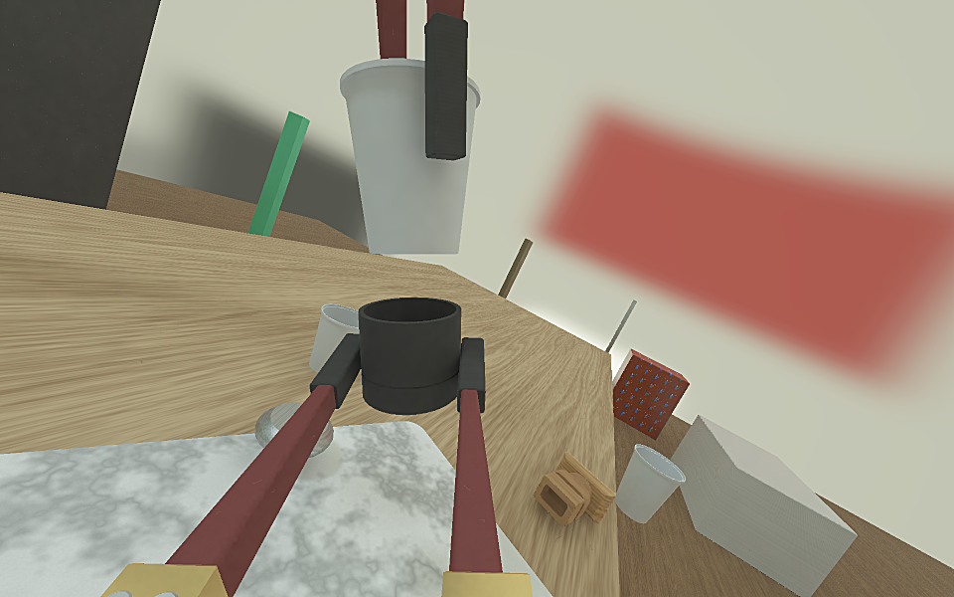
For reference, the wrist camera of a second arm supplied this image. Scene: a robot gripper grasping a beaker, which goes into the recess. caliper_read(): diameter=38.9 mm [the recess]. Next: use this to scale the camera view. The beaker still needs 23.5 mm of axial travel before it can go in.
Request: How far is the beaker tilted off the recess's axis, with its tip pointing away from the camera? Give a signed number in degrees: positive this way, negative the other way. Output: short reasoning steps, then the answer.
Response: If it were straight, the beaker would be seen about 84° from end-on
It's seen about 89° from end-on
Its rear end leans 89 - 84 = 5° further from the camera, so its tip points nearer to the camera
Final answer: -5
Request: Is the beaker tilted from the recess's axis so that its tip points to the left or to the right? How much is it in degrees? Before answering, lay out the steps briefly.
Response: Tip at [414, 253]
50 mm back along its center line: [412, 125]
If it were straight, that would be at [412, 122]
The difference has a component of 0.1 px to the right
At about 2.61 px/mm, that's 0.1 / 2.61 = 0.0 mm
Its rear end leans asin(0.0 / 50) = 0° that way
Final answer: 0°
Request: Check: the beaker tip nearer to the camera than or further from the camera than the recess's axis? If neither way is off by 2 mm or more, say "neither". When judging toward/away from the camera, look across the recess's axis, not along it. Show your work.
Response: Tip at [414, 253], recess at [411, 308]
Gap along the axis ≈ 23.5 mm
Pushed straight in, it lands at [415, 308]
Its miss has a component of 0.5 px further from the camera
Scale that way ≈ 0.6 px/mm
Offset = 0.5 / 0.6 = 0.8 mm
Final answer: neither
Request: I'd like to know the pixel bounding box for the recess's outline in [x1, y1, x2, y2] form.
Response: [363, 298, 456, 321]
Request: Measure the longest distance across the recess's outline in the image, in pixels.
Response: 93 px
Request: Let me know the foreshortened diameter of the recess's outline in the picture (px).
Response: 24 px
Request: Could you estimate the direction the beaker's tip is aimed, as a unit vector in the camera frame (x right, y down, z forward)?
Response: [-0.01, 0.99, 0.14]
